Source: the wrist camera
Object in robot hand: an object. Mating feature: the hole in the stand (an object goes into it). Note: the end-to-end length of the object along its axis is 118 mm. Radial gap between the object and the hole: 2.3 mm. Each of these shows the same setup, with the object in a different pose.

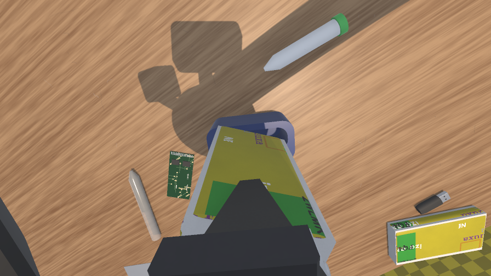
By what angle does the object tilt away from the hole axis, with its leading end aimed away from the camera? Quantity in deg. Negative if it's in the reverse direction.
-2
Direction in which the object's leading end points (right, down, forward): [-0.01, -0.36, 0.93]

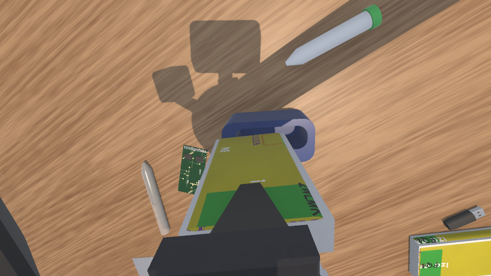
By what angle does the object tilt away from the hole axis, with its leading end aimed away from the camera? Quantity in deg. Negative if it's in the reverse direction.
0
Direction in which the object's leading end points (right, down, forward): [0.00, -0.32, 0.95]

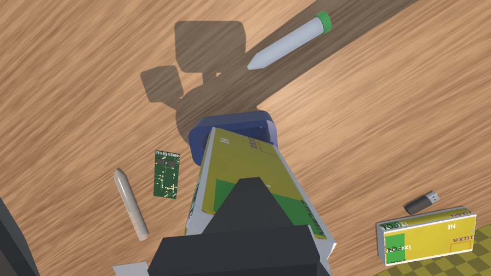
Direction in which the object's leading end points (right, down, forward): [-0.09, -0.32, 0.94]

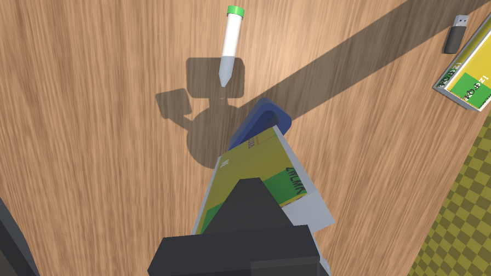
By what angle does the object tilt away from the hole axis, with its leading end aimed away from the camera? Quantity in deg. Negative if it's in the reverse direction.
+3
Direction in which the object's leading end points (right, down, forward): [0.01, -0.27, 0.96]

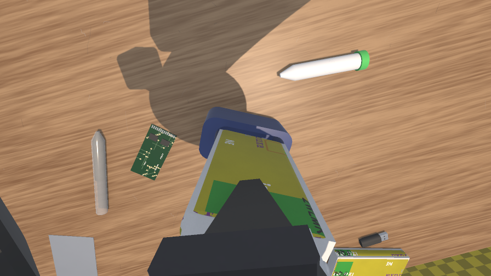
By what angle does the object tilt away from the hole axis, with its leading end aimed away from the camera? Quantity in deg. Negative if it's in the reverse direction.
+3
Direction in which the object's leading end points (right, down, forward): [0.00, -0.32, 0.95]

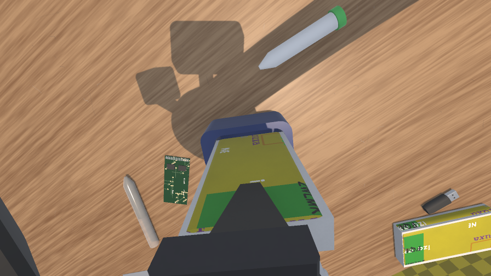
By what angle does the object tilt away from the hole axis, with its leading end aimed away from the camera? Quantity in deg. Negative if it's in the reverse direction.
0
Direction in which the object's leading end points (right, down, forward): [0.00, -0.32, 0.95]

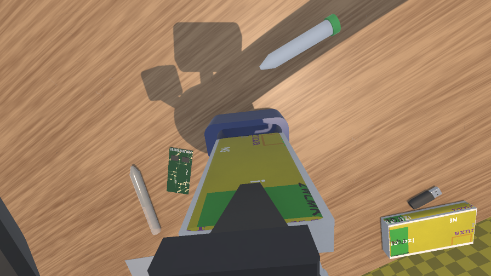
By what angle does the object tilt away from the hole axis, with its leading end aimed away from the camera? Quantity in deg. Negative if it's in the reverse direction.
0
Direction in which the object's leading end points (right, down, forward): [0.00, -0.32, 0.95]

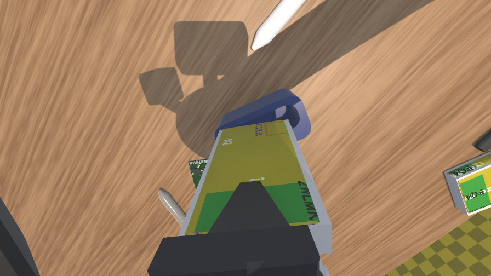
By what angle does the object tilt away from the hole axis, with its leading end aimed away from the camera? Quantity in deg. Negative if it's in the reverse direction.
-4
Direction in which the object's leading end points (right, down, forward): [0.04, -0.42, 0.90]
